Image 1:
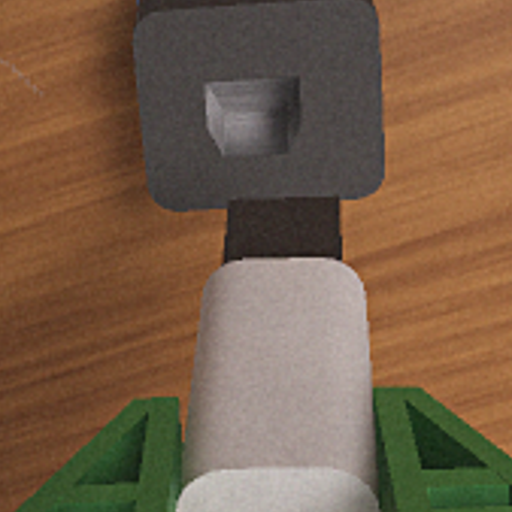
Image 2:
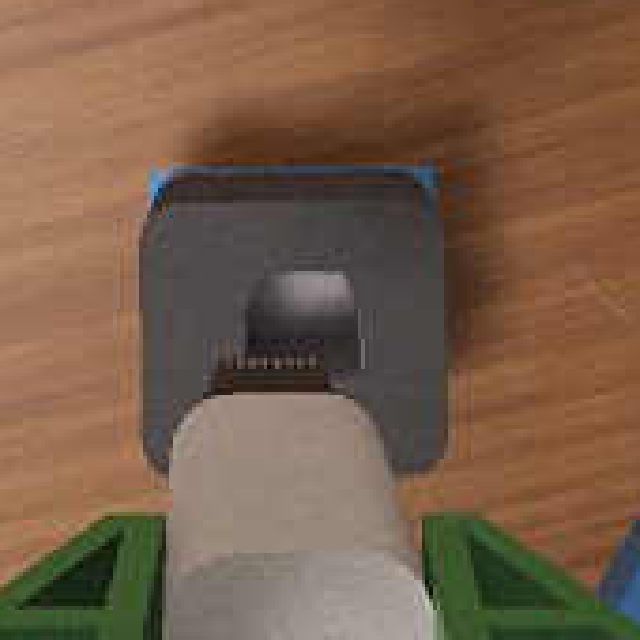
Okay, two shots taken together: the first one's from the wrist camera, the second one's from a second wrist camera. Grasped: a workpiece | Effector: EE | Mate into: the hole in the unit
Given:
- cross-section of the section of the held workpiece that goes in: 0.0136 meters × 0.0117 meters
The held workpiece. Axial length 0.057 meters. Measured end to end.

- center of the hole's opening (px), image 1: [254, 117]
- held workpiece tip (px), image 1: [286, 239]
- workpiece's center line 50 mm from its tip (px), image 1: [279, 483]
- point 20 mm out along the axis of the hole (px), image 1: [256, 171]
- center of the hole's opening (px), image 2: [302, 325]
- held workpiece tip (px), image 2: [269, 418]
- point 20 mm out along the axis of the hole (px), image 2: [303, 373]
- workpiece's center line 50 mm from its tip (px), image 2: [294, 619]
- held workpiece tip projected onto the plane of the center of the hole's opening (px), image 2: [274, 316]
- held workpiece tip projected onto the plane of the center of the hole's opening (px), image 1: [276, 123]

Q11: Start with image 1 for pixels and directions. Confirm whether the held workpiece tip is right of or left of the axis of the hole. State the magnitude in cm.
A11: right, 0.33 cm

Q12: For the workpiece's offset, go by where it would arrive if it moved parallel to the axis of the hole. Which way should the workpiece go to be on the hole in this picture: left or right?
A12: left

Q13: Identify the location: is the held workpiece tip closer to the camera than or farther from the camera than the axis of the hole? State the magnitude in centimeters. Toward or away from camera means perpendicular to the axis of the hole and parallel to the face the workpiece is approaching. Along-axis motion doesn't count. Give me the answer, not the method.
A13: farther, 0.11 cm

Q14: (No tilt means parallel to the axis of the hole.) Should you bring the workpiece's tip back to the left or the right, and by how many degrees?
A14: The left, 2.8°

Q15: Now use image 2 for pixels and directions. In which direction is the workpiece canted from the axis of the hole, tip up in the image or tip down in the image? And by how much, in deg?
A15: down, 1.3°
